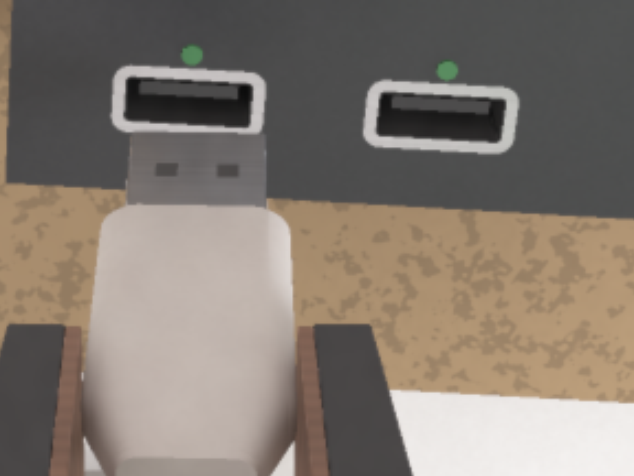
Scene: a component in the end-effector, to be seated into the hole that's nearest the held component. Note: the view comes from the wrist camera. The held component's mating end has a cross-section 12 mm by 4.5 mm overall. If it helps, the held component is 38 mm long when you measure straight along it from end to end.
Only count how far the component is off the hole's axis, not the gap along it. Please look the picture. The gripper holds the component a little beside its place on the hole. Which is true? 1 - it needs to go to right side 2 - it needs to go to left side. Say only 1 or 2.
2

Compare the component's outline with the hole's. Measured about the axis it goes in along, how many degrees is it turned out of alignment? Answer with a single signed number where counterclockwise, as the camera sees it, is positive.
+3.8 degrees

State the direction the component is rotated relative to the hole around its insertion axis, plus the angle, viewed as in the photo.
counterclockwise, 3.8°

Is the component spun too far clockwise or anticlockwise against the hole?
anticlockwise

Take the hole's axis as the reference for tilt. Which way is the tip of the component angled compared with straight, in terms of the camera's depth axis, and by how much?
Toward the camera, 4.9°

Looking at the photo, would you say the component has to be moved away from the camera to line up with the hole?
Yes

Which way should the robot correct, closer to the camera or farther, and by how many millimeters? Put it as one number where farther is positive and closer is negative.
+2.3 mm

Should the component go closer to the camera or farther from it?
Farther

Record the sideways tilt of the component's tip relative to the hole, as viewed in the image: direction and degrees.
Right, 1.6°

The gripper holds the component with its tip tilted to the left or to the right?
The tip is tilted to the right.

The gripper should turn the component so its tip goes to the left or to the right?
So the tip goes to the left.
